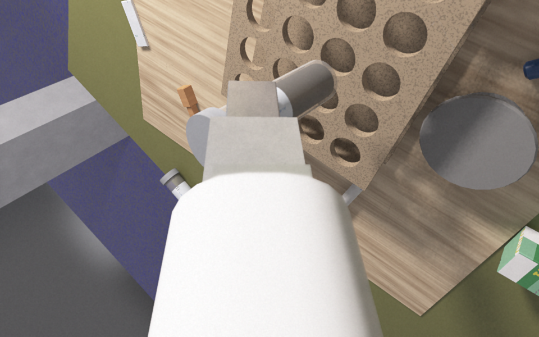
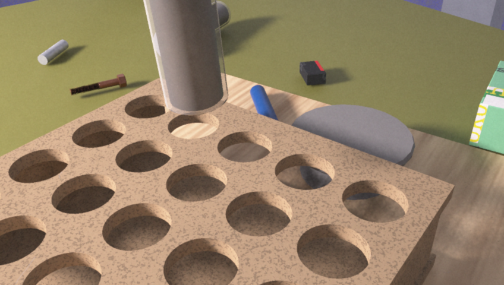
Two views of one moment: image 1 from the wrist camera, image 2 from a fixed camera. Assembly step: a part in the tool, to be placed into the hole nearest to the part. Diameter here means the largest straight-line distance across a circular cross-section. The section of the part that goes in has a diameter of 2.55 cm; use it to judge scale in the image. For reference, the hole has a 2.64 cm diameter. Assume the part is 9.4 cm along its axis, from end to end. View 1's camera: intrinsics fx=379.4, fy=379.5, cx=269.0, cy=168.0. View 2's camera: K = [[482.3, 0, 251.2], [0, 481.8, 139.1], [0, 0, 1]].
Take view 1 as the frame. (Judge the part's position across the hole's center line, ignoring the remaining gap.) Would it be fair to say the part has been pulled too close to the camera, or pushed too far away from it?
pulled
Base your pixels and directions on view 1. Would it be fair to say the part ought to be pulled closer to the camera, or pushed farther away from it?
pushed
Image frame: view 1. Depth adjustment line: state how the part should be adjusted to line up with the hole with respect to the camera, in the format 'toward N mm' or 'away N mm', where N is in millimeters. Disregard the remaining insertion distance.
away 5.4 mm
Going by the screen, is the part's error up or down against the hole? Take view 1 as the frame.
The error is down on the screen.
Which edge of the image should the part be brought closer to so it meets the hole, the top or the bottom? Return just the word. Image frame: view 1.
top
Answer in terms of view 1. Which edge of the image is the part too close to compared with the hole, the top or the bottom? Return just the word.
bottom
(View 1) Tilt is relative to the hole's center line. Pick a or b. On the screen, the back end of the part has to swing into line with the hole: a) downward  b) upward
a
